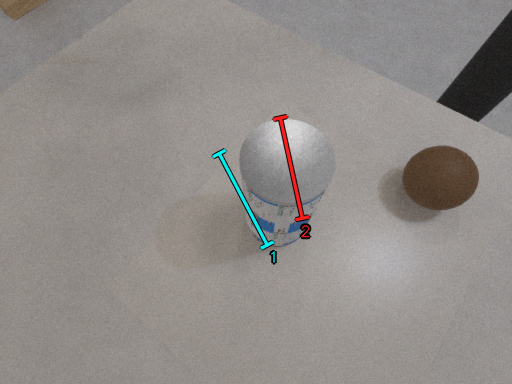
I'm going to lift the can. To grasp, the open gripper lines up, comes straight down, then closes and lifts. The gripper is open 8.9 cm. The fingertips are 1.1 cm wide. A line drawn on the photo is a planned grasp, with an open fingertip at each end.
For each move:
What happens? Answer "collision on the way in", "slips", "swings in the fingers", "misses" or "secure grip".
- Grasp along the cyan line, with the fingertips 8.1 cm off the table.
slips
